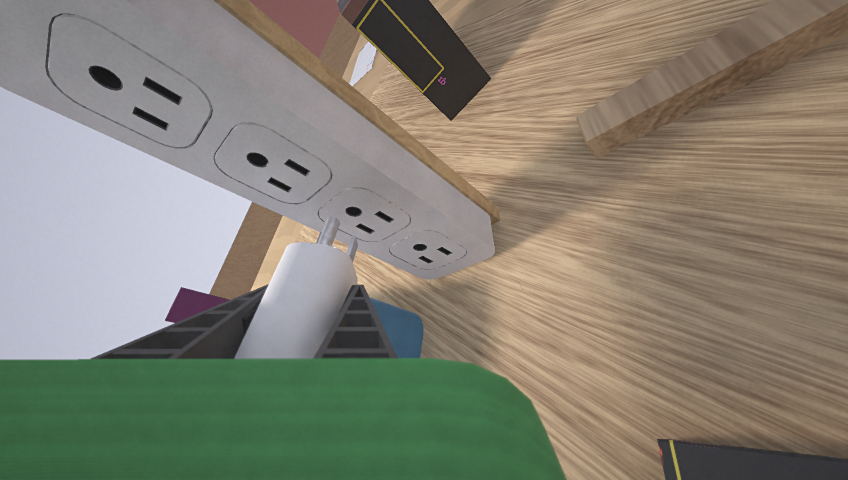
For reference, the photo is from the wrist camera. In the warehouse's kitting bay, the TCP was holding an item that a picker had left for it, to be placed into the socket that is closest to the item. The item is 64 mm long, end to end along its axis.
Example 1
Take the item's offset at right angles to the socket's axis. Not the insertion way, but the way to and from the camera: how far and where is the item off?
4.0 mm too close to the camera

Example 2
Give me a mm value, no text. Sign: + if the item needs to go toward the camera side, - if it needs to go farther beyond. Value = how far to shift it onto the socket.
-4.0

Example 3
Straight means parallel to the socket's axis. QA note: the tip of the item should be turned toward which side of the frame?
Left

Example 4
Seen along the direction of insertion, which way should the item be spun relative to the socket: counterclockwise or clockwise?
It should be spun counterclockwise.

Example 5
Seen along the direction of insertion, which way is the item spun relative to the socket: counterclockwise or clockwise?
It's spun clockwise.

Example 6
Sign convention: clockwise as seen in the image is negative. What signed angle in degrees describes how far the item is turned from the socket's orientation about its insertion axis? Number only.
-44

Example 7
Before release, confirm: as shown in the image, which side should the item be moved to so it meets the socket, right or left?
Right

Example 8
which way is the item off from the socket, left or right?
left

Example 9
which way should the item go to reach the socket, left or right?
right

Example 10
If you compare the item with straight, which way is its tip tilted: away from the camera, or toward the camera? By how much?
Away from the camera, 2 degrees

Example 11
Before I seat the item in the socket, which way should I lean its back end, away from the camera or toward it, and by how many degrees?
Away from the camera, by 2 degrees.
